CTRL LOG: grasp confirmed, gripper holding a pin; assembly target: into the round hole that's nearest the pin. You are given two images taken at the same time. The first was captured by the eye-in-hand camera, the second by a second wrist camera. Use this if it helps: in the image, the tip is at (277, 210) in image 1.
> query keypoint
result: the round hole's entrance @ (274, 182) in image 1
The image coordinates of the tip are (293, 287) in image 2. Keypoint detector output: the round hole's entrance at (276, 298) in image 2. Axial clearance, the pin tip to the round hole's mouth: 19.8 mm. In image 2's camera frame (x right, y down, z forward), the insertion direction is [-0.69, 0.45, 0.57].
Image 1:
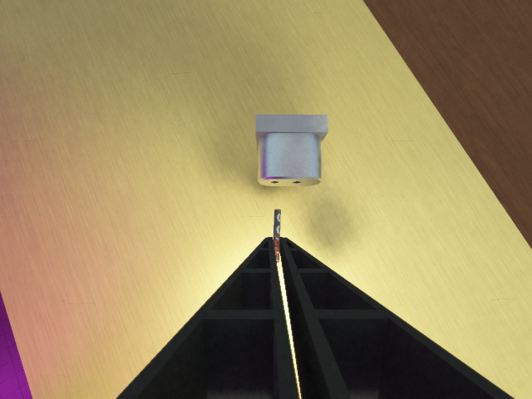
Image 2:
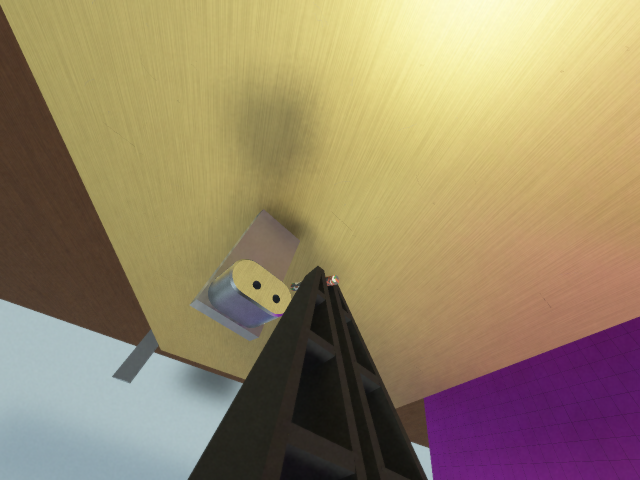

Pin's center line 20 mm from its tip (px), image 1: (276, 239)
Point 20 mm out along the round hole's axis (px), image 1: (275, 210)
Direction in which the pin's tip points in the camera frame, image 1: [0.06, -0.92, 0.38]
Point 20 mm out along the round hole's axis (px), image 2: (296, 288)
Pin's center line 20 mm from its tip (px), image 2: (315, 283)
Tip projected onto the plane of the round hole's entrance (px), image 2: (274, 297)
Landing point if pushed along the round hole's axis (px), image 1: (277, 182)
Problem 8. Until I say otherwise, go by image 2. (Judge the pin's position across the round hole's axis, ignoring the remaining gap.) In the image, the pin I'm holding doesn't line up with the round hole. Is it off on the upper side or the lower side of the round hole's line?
upper
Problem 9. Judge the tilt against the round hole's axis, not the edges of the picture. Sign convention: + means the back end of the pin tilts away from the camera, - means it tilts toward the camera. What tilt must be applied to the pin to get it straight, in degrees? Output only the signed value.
+10
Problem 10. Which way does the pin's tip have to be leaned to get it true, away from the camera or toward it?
Toward
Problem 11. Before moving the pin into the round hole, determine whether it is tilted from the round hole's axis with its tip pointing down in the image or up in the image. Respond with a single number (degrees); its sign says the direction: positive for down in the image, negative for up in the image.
-11
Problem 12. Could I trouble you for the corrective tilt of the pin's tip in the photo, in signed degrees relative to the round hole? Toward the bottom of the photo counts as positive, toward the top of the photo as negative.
+11°
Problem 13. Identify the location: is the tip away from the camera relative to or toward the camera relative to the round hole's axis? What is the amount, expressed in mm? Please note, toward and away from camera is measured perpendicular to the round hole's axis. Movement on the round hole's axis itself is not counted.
1.0 mm toward
